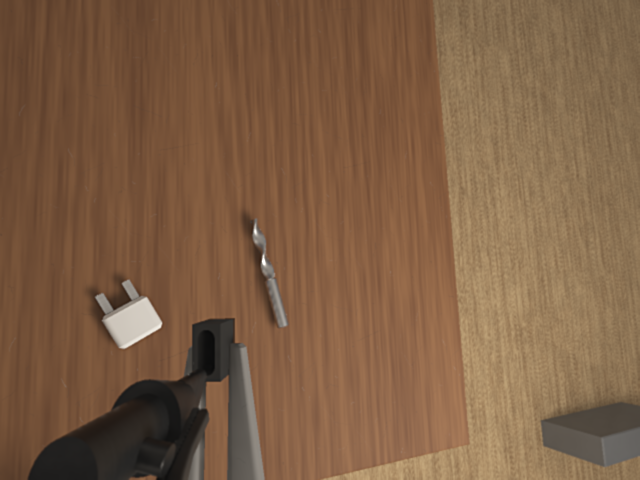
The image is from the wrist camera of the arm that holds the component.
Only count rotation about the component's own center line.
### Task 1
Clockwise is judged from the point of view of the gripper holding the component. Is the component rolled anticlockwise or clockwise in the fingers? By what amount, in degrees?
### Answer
Clockwise, 14.3°
